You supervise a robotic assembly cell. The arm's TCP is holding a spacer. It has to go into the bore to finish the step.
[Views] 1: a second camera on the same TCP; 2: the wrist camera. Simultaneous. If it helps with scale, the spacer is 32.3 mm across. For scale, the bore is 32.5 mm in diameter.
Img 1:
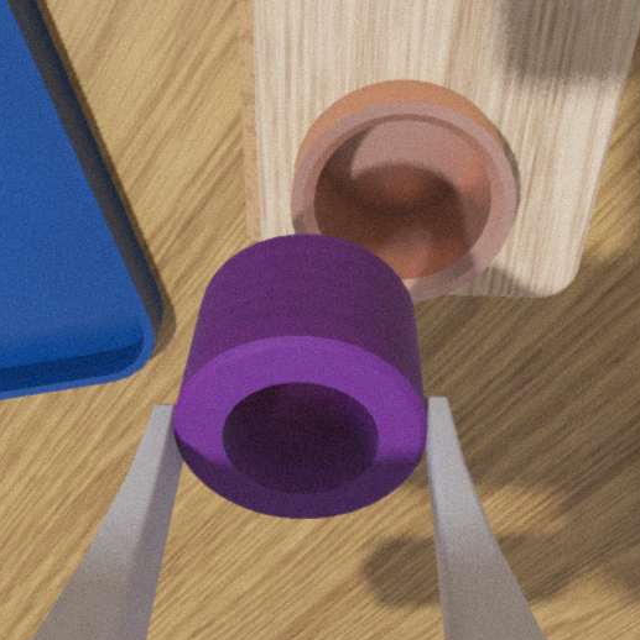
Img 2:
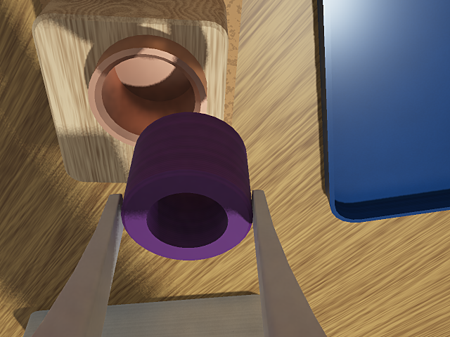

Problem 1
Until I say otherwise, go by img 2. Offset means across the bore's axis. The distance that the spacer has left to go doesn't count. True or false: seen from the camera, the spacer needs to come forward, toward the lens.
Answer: False

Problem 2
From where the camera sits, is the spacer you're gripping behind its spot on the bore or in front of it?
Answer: In front

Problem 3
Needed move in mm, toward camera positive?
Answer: -4.4 mm

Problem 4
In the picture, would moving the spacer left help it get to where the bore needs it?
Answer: Yes

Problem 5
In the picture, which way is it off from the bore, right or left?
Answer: right
